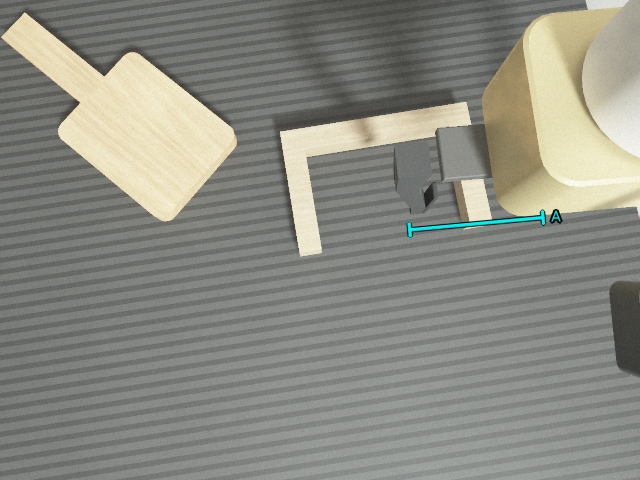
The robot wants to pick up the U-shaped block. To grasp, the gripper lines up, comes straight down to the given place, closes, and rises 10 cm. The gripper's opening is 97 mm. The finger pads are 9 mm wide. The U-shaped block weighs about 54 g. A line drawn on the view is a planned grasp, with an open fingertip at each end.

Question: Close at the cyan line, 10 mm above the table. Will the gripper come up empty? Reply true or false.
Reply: false
